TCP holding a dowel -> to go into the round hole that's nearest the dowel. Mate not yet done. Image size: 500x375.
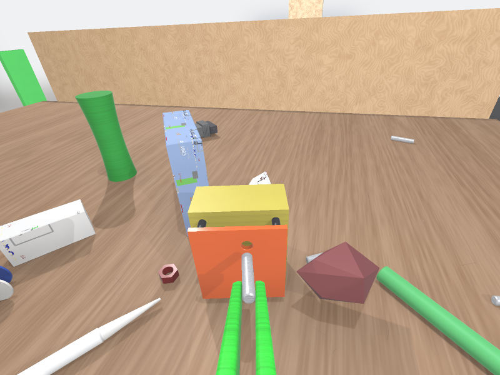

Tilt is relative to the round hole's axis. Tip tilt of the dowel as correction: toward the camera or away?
As correction, the tip should be tilted 11° toward the camera.
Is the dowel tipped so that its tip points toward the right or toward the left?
Its tip points toward the left.
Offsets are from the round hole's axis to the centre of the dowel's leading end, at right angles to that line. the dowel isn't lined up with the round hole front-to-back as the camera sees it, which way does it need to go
forward, toward the camera
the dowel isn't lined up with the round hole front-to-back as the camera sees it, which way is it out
back, away from the camera
